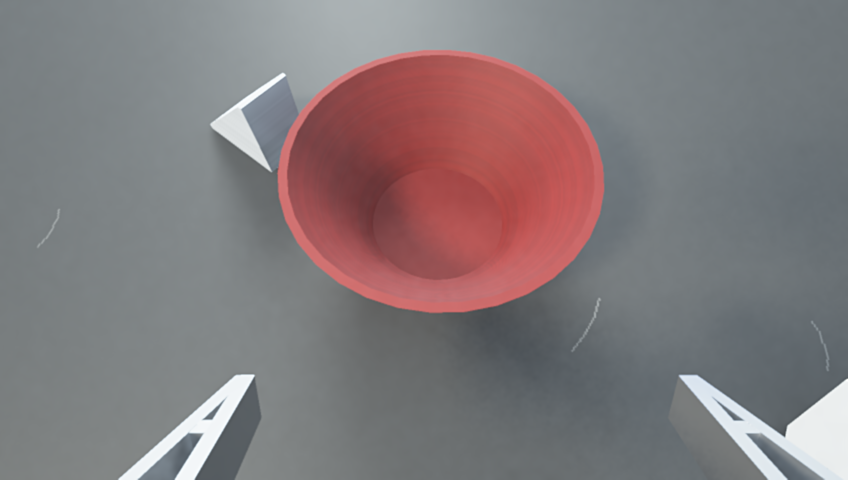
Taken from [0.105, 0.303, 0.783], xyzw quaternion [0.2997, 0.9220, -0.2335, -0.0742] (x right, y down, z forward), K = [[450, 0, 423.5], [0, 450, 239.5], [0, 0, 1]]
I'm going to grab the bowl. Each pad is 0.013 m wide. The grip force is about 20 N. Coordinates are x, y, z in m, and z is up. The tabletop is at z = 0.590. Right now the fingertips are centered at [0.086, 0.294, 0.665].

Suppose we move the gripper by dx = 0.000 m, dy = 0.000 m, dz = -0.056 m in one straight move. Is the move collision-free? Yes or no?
Yes
